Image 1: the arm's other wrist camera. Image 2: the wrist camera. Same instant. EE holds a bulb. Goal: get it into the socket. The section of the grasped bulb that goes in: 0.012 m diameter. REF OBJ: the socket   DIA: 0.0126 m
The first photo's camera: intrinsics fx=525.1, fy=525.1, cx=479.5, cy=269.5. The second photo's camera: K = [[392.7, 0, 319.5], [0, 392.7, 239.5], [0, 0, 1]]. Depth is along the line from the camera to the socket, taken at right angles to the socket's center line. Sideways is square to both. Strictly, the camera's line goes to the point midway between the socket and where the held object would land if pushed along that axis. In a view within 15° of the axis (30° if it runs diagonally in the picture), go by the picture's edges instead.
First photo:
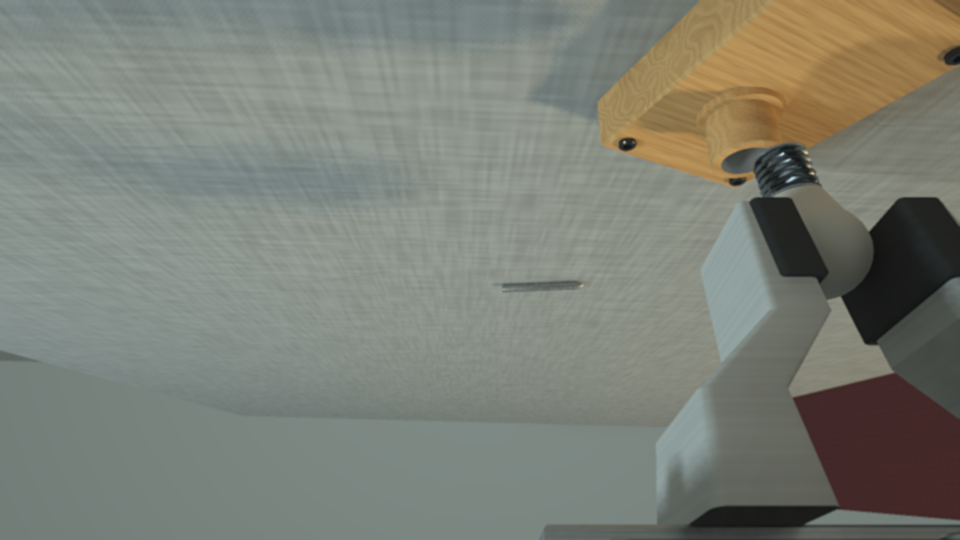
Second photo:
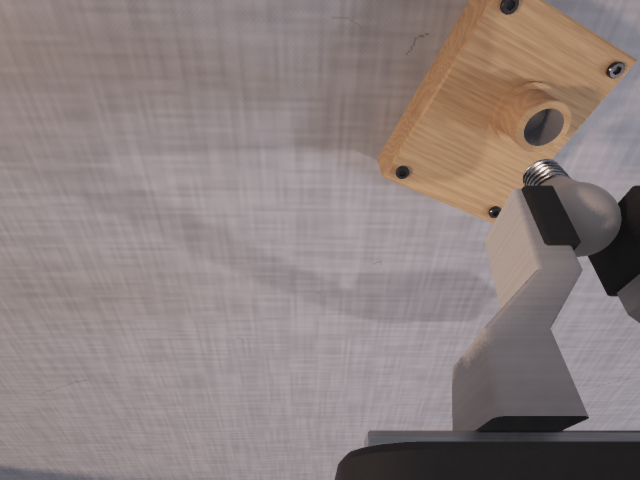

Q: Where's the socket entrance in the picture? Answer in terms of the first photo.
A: (746, 161)

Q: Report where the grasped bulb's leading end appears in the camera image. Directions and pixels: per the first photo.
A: (778, 156)

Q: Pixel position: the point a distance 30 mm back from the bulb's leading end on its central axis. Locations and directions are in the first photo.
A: (819, 272)

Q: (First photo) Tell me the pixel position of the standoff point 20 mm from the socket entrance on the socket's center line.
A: (759, 229)

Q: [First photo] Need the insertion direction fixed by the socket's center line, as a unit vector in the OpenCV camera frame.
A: [0.02, -0.93, 0.37]

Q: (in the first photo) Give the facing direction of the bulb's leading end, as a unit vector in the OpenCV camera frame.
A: [-0.06, -0.91, 0.41]

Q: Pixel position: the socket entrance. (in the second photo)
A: (543, 127)

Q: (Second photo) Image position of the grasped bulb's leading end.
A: (540, 174)

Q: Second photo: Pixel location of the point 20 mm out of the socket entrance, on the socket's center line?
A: (577, 153)

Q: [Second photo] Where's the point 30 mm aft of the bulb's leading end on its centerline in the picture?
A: (581, 229)

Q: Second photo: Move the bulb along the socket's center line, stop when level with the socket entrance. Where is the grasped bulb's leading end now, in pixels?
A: (530, 164)

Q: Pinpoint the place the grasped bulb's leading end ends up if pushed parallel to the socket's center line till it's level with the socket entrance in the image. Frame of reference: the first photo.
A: (772, 130)

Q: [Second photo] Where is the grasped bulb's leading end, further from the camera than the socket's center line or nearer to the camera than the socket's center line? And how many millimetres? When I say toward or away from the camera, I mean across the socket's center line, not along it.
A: further, 7.6 mm

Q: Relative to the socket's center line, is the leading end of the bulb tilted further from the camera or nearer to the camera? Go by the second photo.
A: further

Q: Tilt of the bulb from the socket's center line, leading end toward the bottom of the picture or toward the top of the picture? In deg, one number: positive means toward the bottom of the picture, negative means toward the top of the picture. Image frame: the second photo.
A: -5.1

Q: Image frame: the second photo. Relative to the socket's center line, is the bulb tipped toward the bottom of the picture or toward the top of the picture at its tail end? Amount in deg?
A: down, 5.1°

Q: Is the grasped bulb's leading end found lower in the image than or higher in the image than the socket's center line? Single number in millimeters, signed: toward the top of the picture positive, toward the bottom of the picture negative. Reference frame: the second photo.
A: -10.7
